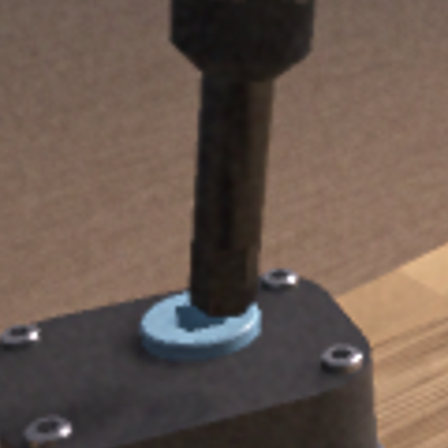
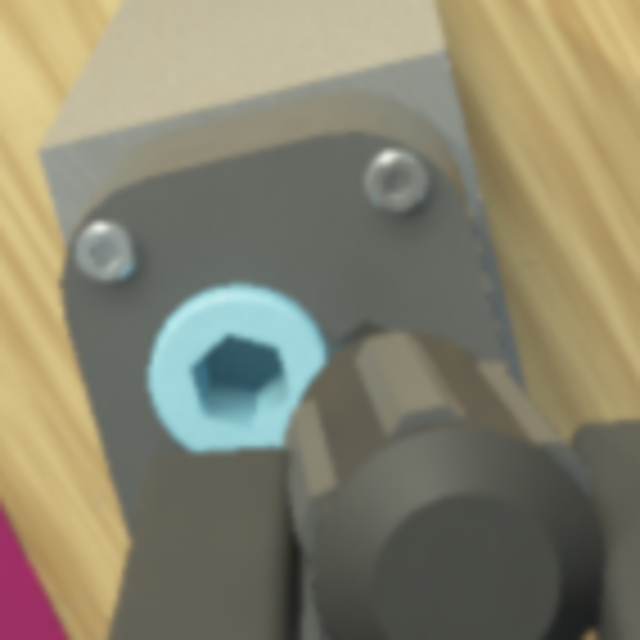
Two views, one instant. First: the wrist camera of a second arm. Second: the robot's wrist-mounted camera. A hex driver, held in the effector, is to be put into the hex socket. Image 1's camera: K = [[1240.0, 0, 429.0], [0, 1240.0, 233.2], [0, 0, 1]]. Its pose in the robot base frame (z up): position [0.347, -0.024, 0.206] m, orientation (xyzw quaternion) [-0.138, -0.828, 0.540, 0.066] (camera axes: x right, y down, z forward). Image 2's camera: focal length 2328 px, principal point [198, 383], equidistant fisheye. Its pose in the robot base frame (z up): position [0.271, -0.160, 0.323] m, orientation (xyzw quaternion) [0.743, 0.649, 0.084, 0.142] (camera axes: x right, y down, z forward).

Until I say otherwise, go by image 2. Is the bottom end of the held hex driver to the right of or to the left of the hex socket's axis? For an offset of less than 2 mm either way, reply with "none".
Right
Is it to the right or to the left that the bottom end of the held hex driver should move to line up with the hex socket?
Left
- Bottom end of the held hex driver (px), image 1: [222, 304]
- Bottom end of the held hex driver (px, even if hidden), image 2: [369, 368]
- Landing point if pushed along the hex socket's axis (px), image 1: [227, 352]
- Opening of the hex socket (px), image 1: [199, 315]
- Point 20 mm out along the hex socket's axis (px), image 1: [181, 178]
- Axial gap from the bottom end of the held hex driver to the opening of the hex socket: 7 mm
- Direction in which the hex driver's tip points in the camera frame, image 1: [-0.13, 0.89, 0.43]
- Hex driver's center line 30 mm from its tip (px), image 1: [238, 79]
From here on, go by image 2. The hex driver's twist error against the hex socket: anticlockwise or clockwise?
The twist error is clockwise.
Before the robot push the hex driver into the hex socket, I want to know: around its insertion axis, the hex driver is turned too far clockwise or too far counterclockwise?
Too far clockwise
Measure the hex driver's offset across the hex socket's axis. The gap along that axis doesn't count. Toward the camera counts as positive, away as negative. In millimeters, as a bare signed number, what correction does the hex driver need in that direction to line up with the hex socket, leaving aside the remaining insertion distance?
-4
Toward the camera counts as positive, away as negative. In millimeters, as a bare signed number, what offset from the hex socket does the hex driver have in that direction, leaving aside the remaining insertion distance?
4
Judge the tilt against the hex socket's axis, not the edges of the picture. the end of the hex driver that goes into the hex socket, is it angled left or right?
left
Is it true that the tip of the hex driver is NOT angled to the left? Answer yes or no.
no
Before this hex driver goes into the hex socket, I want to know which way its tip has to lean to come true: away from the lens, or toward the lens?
Toward the lens
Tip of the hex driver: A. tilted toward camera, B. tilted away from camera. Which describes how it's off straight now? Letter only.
B
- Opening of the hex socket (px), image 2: [240, 381]
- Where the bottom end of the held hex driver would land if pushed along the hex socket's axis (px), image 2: [368, 344]
